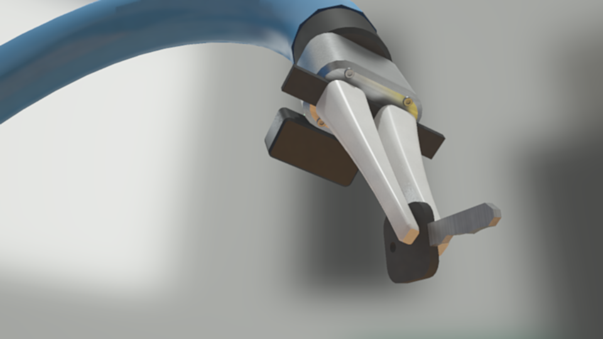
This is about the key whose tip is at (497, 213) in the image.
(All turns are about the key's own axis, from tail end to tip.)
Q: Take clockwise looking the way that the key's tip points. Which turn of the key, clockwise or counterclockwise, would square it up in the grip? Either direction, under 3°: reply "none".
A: counterclockwise

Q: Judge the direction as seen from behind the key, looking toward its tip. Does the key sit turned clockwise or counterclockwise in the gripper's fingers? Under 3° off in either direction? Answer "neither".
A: clockwise

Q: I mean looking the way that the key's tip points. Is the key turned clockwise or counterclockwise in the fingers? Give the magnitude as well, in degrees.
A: clockwise, 18°
